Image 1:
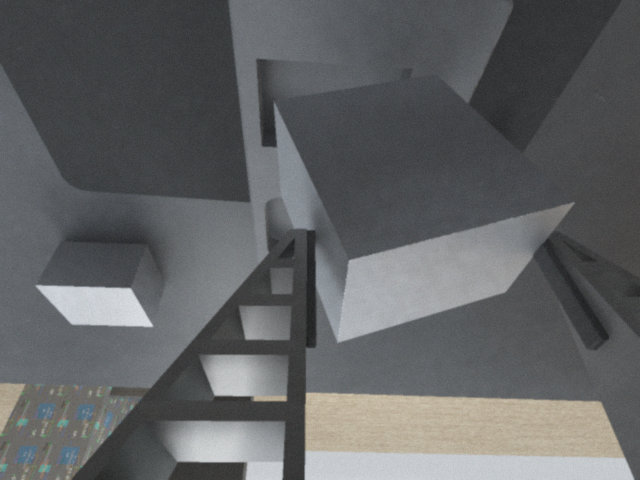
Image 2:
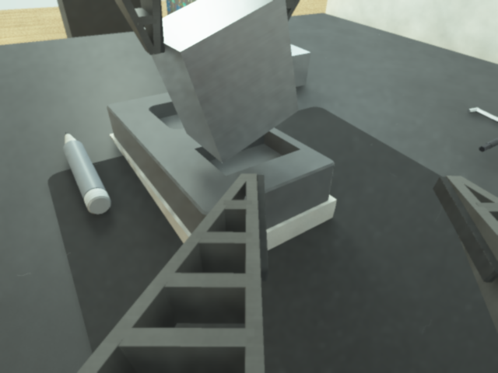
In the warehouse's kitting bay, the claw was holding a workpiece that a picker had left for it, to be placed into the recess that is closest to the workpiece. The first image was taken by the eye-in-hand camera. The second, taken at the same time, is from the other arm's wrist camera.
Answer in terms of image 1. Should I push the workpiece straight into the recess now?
No. Tilt the workpiece's tail end 18 degrees left and 2 degrees away from the camera, pivoting on its leading end. Turn it 3 degrees clockwise, as seen from its tail end. Shift the workpiece 7.8 mm left and 3.5 mm away from the camera. Then slide it straight in.

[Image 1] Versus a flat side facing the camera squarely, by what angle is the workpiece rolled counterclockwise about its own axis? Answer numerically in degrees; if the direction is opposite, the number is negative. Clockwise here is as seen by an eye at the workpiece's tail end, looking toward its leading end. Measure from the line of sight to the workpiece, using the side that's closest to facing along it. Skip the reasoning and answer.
-32
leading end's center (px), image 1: (353, 138)
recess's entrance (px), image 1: (329, 111)
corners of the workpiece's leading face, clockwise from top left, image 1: (273, 100), (436, 74), (411, 167), (281, 194)
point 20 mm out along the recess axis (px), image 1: (330, 146)
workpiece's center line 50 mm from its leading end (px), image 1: (424, 249)
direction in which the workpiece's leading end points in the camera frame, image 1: [-0.30, -0.74, 0.60]
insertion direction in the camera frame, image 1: [0.01, -0.82, 0.57]
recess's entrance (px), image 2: (247, 149)
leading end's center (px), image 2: (241, 122)
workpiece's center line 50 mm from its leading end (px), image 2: (216, 34)
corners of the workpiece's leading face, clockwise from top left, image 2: (186, 133), (256, 88), (298, 110), (222, 163)
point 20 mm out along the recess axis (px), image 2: (247, 118)
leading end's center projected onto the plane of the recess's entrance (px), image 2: (242, 155)
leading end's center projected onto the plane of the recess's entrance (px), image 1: (349, 101)

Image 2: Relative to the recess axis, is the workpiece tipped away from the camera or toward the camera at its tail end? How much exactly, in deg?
toward, 14 degrees

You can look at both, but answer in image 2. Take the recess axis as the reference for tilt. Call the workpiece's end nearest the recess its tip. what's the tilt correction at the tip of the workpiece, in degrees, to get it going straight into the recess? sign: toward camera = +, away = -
+14°

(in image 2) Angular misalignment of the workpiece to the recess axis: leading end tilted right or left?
right
